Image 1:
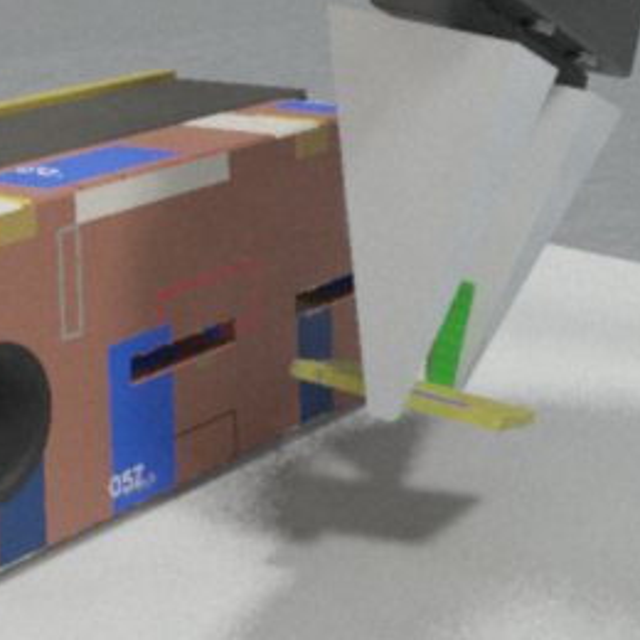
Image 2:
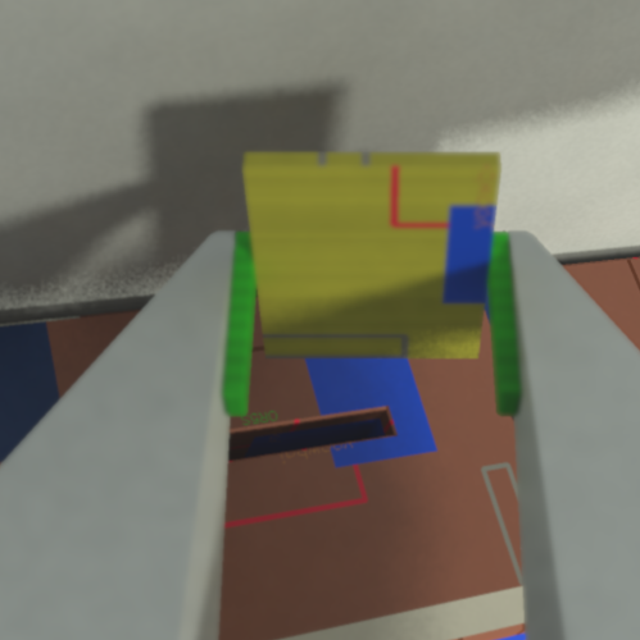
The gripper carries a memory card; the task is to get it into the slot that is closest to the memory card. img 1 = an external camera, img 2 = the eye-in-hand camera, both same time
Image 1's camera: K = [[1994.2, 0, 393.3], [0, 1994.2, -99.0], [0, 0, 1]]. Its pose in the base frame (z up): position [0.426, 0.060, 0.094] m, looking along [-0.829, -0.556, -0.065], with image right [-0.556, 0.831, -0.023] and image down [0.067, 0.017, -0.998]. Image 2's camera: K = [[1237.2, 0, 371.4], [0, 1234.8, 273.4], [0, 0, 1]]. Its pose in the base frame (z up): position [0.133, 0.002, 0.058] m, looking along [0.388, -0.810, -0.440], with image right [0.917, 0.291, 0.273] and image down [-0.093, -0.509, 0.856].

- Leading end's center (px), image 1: (316, 366)
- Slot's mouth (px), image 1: (185, 350)
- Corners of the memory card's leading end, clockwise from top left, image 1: (292, 360), (341, 359), (338, 372), (288, 374)
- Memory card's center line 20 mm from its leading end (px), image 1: (440, 400)
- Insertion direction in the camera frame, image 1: [-0.83, -0.02, 0.56]
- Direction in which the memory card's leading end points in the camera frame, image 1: [-0.93, -0.18, 0.31]
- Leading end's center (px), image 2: (371, 351)
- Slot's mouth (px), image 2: (301, 434)
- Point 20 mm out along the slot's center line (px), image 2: (343, 366)
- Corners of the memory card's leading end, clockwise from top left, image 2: (266, 344), (476, 344), (477, 359), (265, 359)
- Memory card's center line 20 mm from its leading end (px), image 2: (371, 240)
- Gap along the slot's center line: 26.5 mm
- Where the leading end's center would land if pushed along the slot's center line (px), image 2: (312, 444)
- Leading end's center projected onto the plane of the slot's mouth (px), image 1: (180, 342)

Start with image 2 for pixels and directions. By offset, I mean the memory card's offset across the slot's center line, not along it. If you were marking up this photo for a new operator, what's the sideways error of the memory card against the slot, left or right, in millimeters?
Right, 1.5 mm

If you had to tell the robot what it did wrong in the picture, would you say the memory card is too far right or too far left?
I'd say it's too far right.

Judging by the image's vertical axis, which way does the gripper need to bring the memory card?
Up

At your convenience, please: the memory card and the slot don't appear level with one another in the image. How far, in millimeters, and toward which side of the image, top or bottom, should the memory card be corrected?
Toward the top, 1.2 mm

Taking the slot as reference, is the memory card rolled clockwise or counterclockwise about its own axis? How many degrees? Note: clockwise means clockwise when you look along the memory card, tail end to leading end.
17 deg clockwise

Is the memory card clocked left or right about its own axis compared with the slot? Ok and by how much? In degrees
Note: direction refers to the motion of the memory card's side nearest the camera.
17 deg left

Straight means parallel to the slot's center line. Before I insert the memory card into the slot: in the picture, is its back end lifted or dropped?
Lifted

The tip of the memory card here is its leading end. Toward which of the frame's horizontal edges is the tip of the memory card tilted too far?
Toward the bottom edge
